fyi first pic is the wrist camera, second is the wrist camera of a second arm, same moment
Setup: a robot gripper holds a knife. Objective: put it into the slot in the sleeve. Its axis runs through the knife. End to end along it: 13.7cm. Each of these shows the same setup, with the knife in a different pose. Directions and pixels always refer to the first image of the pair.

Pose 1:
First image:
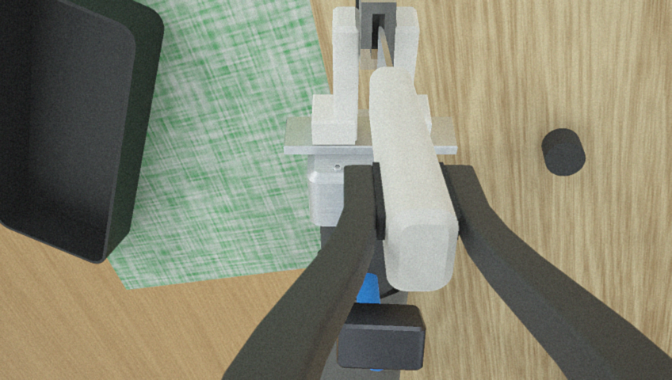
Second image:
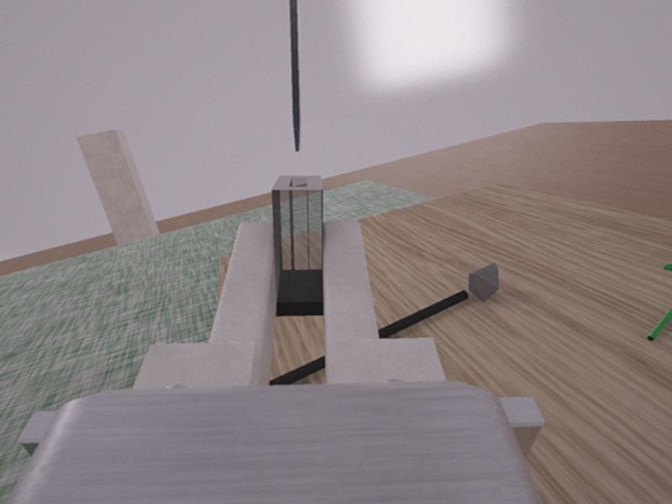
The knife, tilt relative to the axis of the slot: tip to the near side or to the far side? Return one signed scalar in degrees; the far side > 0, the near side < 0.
0
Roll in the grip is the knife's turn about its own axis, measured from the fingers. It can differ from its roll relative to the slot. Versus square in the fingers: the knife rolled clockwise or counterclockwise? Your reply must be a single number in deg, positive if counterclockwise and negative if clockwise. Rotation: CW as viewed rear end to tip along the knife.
0
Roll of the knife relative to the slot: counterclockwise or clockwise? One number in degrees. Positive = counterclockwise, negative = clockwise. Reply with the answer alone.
0
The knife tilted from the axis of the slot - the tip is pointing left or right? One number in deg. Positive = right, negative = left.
0
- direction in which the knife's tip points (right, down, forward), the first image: [0.00, -0.51, 0.86]

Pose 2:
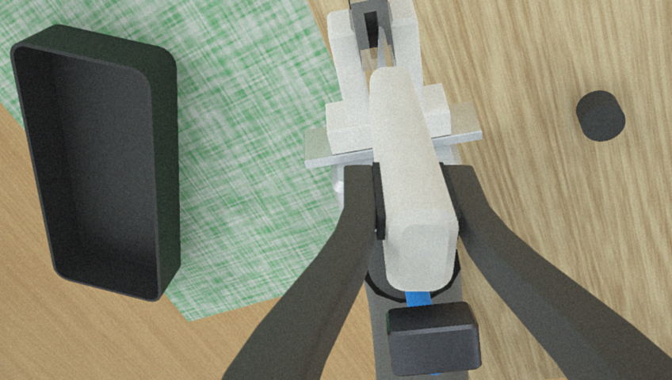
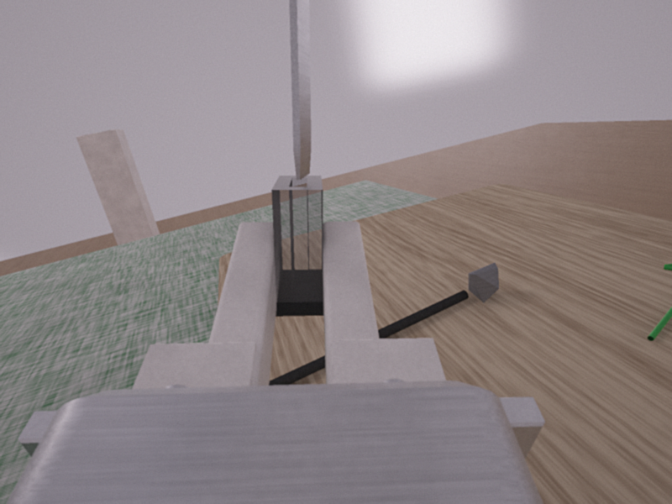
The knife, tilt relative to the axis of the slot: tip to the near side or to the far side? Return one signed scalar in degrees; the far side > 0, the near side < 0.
0
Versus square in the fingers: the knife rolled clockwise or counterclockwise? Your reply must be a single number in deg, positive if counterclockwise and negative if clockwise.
0
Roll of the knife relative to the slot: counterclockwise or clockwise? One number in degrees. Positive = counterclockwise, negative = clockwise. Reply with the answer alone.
-11
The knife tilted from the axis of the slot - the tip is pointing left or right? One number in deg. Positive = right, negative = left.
0
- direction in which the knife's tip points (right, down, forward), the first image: [0.00, -0.51, 0.86]
